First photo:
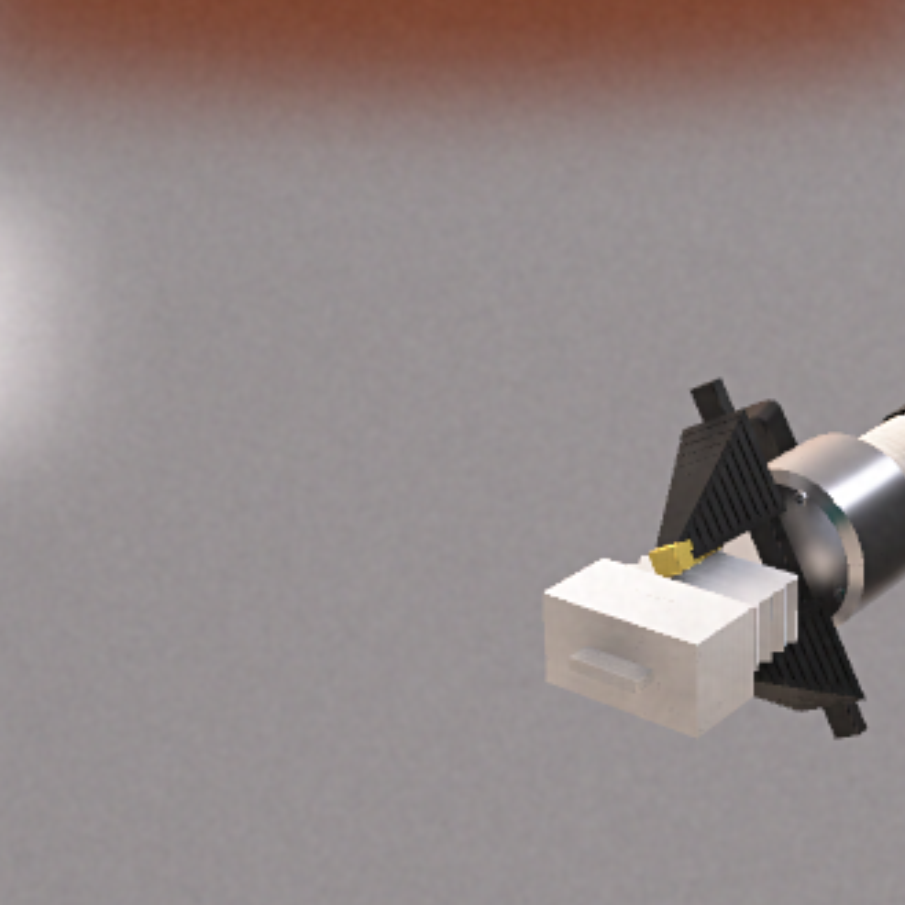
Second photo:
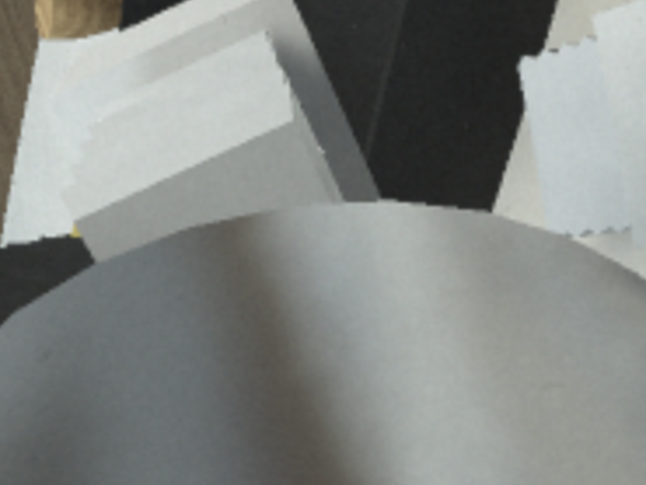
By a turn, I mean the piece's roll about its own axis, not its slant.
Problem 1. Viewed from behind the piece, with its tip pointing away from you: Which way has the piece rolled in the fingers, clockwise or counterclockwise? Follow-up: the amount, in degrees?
counterclockwise, 27.9°
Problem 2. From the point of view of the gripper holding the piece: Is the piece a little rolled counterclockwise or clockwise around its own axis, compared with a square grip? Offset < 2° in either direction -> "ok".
counterclockwise
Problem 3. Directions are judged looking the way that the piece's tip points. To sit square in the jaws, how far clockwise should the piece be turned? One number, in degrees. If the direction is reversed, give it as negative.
27.9
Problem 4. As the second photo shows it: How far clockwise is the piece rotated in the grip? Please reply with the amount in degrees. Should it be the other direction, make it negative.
-27.9
